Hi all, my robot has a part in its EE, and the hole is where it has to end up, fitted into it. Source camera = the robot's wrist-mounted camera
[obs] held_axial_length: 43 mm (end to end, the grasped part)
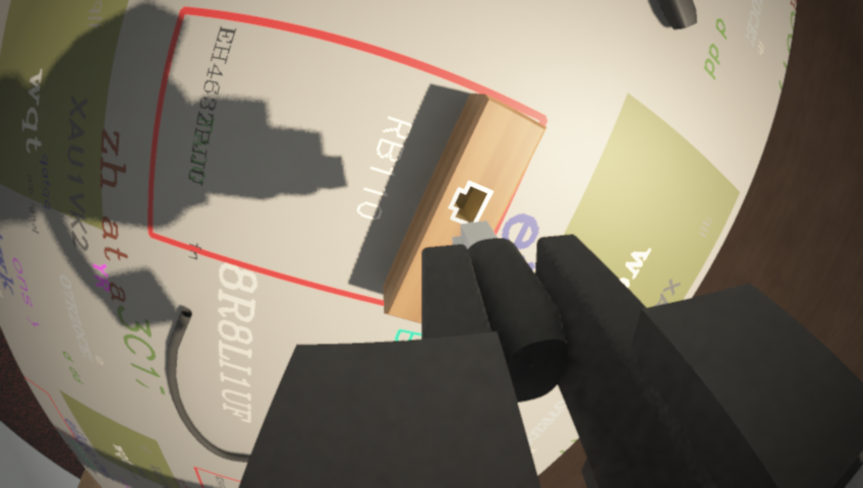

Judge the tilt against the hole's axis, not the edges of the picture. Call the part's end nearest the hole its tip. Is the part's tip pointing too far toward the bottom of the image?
No
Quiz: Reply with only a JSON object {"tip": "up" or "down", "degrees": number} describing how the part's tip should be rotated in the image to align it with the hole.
{"tip": "down", "degrees": 2.0}
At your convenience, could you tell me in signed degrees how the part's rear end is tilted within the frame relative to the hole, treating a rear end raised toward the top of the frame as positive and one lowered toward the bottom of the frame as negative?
-2.0°
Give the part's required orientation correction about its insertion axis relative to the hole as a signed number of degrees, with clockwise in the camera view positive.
28.8°
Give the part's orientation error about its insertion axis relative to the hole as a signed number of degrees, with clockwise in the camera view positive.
-28.8°
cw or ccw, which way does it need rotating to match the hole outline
cw
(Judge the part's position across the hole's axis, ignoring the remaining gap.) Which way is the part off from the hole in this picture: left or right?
left
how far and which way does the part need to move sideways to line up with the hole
6.7 mm right
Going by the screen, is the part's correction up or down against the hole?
The correction is down on the screen.
